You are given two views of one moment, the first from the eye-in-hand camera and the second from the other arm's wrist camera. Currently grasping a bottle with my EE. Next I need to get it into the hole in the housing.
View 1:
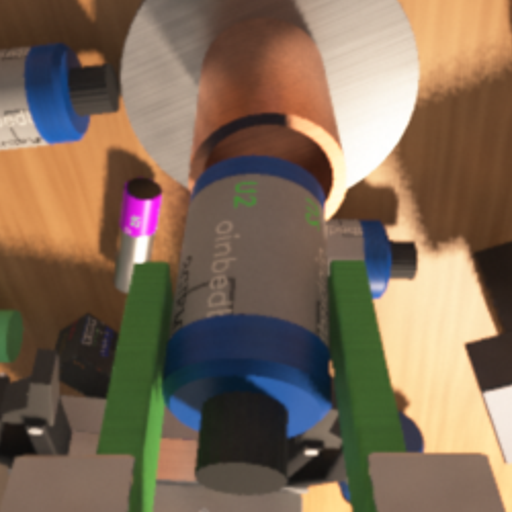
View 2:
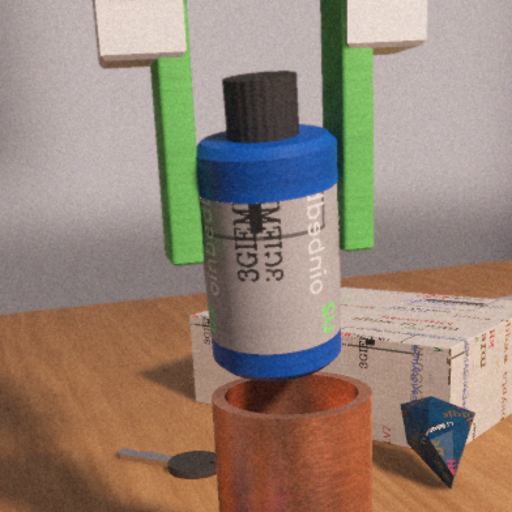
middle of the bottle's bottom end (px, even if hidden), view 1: (257, 198)
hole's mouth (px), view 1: (267, 182)
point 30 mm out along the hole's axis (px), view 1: (272, 266)
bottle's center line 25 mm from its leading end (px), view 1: (252, 286)
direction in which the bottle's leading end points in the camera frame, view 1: [0.06, -0.75, 0.66]
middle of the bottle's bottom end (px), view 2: (277, 356)
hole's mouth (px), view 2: (291, 392)
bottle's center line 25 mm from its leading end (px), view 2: (270, 257)
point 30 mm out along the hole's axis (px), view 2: (286, 270)
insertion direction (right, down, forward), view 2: [0.06, 0.95, 0.30]
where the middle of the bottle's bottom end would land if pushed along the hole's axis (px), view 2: (278, 391)
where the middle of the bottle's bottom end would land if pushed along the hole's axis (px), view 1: (257, 175)
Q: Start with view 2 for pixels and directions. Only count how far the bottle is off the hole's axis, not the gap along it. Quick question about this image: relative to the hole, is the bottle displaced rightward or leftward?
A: It's displaced leftward.
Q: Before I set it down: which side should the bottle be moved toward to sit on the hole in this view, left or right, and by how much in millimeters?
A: Right, 3.0 millimeters
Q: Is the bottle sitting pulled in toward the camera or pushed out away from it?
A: Pushed out away from the camera, 1.4 mm.
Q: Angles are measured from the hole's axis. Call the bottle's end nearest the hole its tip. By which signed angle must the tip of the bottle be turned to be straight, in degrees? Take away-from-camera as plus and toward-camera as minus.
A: -10°
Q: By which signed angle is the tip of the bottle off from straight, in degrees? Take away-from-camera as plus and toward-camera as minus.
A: +10°
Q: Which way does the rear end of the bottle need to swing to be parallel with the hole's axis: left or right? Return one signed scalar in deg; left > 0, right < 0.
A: -1
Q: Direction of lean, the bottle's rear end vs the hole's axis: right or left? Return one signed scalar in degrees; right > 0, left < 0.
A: -1
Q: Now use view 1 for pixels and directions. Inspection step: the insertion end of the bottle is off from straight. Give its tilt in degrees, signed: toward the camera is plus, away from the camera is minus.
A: 10°
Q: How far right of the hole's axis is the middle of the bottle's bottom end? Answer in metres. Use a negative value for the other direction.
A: -0.0025
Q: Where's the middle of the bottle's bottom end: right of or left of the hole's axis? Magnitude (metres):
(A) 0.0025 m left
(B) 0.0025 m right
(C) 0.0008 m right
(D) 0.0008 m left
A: A
